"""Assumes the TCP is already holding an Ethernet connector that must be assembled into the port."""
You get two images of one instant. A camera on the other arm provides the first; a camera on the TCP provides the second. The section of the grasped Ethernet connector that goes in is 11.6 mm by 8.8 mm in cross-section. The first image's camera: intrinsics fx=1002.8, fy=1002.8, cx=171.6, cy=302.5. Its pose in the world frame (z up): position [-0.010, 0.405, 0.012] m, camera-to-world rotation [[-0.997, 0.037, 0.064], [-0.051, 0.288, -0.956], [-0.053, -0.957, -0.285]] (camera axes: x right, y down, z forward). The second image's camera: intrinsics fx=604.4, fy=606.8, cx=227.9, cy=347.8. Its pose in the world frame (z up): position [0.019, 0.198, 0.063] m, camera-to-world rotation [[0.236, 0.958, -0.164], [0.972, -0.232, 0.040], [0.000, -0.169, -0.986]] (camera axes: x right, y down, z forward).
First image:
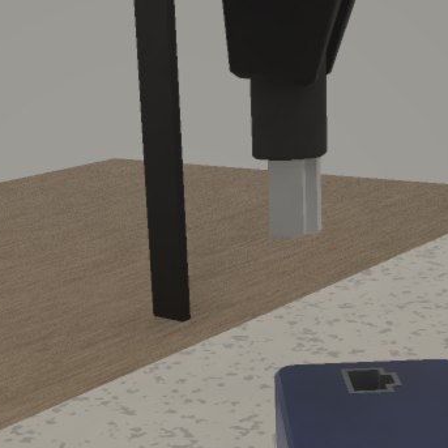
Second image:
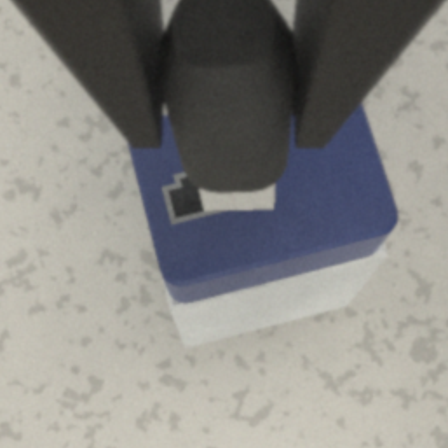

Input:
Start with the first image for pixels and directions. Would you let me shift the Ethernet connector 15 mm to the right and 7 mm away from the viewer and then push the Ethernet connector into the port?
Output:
No. Swing the Ethernet connector's top 3° toward the viewer, pivoting on its tip. Roll it 15° anticlockwise, as seen from its top. Then make that move, and slide it straight in.
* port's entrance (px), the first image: [366, 380]
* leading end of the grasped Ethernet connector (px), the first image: [292, 232]
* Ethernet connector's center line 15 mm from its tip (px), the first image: [290, 156]
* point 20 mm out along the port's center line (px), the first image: [366, 289]
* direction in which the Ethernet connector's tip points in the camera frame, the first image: [0.05, 0.97, 0.23]
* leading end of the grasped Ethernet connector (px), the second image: [238, 191]
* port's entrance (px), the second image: [197, 198]
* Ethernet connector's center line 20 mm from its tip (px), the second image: [233, 130]
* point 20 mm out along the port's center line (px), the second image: [191, 155]
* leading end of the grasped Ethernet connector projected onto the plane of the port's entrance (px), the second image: [236, 256]
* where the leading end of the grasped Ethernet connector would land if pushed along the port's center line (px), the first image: [295, 391]
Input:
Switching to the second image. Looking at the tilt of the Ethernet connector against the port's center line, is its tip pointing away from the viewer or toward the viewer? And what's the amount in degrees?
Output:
1° away
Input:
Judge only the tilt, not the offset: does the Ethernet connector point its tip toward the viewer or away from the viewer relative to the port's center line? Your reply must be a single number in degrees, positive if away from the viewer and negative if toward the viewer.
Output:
+1
